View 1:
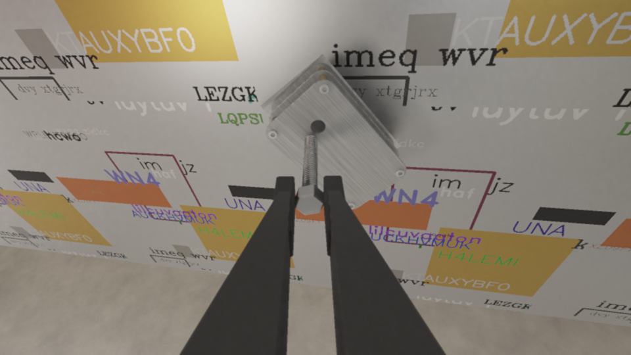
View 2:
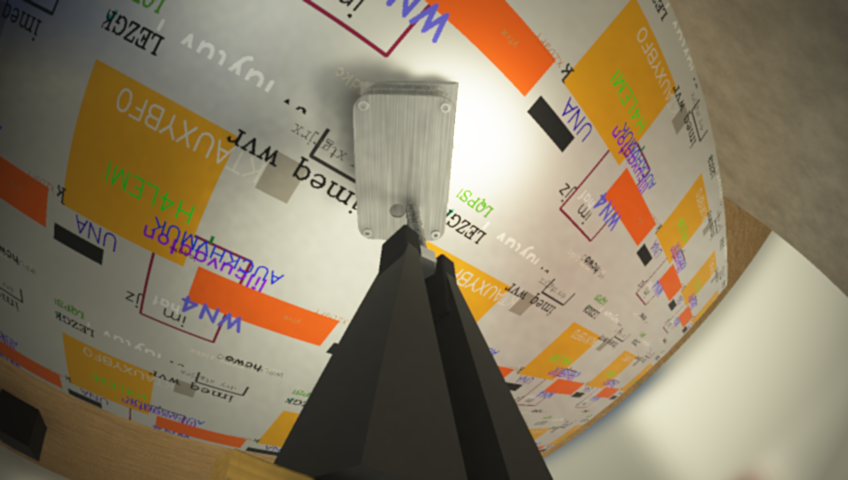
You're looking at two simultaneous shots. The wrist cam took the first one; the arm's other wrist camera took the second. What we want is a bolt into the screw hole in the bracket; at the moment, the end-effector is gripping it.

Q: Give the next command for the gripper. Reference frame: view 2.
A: Swing the bolt's tail end 4 degrees to the left and 2 degrees away from the viewer, pivoting on its leading end. Move the bolt 8.2 mm to the left and 3.2 mm away from the viewer. Then push it straight in.
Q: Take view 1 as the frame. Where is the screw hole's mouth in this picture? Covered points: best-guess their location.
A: [318, 126]
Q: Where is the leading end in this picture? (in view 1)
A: [311, 140]
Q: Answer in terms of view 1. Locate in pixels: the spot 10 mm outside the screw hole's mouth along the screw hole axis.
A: [318, 134]
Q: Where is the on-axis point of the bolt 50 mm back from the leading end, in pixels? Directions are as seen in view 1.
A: [309, 197]
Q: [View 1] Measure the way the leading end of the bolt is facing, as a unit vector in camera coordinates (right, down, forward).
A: [0.00, -0.63, 0.78]
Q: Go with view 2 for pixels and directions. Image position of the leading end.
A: [412, 208]
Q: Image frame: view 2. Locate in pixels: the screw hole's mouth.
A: [397, 210]
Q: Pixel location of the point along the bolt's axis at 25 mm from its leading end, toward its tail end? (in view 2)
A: [415, 231]
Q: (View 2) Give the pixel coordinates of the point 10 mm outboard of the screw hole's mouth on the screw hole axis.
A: [396, 220]
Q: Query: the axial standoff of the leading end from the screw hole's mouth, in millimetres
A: 1.9 mm
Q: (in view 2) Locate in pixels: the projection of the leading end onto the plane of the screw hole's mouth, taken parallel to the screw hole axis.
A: [412, 206]
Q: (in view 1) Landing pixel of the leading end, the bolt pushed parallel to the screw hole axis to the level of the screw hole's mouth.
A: [311, 138]
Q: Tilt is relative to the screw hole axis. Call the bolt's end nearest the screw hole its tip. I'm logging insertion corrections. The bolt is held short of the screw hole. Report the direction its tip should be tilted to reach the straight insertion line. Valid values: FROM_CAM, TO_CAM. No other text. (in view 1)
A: FROM_CAM
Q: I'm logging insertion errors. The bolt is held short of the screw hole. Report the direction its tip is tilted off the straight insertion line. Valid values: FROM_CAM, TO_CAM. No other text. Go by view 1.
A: TO_CAM
